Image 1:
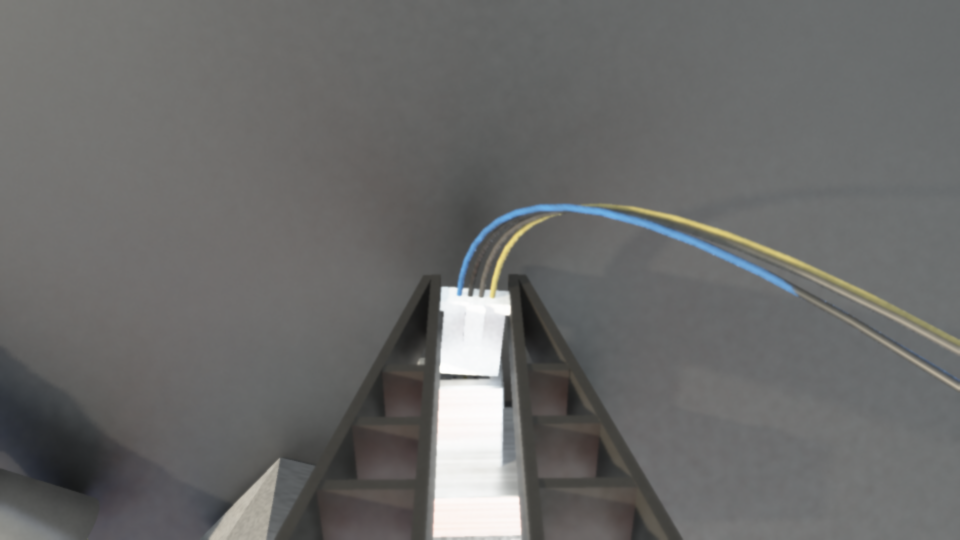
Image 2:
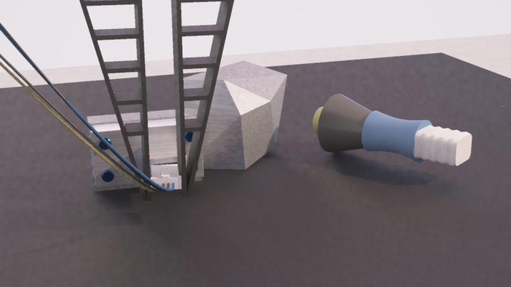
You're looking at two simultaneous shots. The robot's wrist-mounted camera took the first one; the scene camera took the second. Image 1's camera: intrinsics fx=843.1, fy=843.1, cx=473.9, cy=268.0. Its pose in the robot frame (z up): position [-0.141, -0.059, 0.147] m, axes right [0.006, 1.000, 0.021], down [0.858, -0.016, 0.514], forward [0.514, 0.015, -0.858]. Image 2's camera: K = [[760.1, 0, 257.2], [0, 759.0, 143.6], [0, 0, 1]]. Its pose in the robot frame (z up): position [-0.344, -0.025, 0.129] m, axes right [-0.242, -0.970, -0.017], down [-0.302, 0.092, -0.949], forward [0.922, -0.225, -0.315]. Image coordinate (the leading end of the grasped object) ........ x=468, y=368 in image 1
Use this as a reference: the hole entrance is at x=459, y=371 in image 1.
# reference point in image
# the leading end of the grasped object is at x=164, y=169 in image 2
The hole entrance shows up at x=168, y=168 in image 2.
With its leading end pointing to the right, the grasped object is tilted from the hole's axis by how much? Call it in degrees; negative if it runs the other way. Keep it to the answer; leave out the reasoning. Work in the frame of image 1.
-5
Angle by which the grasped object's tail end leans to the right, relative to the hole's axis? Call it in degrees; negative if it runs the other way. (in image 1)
5
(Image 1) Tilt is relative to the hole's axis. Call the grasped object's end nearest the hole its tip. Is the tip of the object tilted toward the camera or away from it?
toward
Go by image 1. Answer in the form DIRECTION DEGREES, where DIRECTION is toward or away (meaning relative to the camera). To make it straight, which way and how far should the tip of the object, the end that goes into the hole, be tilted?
away 2
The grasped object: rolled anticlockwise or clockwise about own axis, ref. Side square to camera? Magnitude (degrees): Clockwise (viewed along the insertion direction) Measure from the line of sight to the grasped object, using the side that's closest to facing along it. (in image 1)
anticlockwise, 3°
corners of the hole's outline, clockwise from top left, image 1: x=430, y=364, x=489, y=363, x=490, y=379, x=429, y=380
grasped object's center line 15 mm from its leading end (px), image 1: x=475, y=300
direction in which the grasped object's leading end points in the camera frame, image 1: [-0.08, 0.87, 0.49]
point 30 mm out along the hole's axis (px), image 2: x=178, y=194
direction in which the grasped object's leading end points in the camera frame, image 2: [-0.15, -0.34, 0.93]
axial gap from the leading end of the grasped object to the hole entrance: 1 mm
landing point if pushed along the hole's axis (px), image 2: x=164, y=168
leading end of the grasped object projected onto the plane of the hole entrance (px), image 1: x=468, y=371
